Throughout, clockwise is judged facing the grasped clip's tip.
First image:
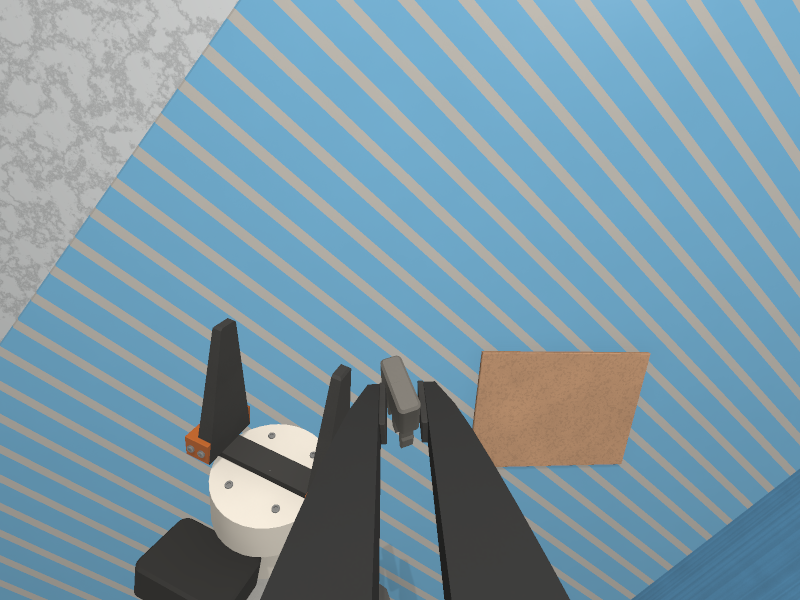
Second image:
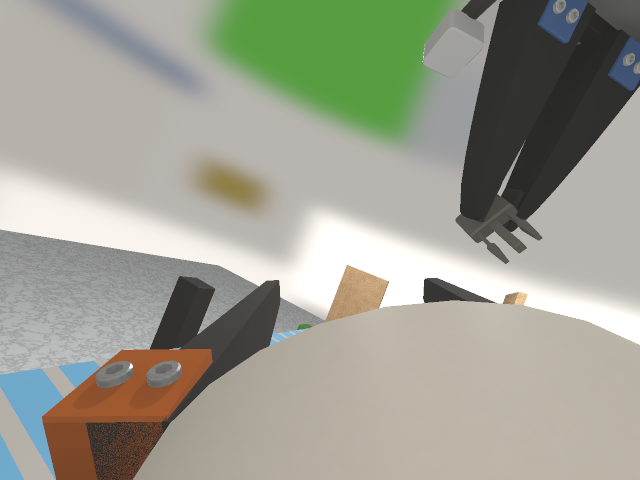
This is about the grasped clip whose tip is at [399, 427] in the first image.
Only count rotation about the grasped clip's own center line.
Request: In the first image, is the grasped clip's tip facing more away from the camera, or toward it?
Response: away

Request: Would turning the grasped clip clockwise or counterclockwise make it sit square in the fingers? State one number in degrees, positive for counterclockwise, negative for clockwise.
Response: +17
